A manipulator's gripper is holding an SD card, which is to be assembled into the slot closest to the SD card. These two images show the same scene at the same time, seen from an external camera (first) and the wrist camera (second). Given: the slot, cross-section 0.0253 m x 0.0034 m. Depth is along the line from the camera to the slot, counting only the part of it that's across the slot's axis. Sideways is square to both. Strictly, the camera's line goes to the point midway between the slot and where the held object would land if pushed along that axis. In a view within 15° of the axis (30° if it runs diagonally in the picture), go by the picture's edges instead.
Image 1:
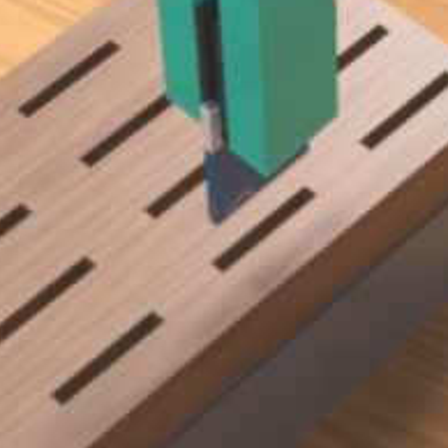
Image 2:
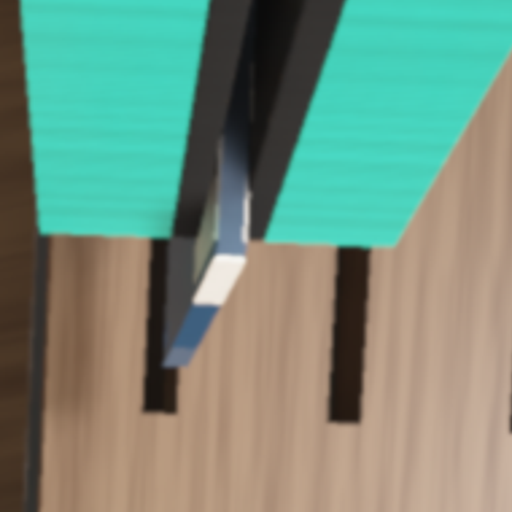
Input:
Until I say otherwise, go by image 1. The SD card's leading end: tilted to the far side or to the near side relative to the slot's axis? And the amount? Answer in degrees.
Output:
1° to the far side

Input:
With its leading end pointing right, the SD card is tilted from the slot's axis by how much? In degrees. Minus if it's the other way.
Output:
0

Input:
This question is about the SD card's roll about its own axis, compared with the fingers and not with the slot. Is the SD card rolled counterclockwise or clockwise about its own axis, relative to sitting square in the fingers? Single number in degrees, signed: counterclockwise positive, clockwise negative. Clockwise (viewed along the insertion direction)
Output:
0

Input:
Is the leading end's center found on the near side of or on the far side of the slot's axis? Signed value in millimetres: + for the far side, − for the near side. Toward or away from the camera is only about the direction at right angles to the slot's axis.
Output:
-0.8

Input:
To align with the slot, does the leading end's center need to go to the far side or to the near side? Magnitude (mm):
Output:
0.8 mm to the far side

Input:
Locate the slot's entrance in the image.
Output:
(264, 228)

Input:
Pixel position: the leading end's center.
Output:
(259, 186)

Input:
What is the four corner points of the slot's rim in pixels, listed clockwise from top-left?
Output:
(209, 263), (305, 185), (318, 194), (223, 273)

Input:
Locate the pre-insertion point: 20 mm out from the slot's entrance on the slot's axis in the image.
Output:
(261, 159)

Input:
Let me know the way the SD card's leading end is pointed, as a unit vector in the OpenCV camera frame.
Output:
[0.03, 0.73, 0.69]

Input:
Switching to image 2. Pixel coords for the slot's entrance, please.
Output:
(165, 280)

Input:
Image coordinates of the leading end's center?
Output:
(181, 226)

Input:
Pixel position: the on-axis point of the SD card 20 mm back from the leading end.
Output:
(213, 140)

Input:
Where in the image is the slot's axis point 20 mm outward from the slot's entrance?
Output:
(193, 214)

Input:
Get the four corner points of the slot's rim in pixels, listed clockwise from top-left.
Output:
(154, 143), (189, 145), (177, 414), (141, 413)

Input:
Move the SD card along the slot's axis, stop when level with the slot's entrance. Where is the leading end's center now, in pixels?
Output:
(164, 269)

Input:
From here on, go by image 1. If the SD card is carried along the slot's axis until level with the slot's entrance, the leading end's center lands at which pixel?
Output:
(261, 232)
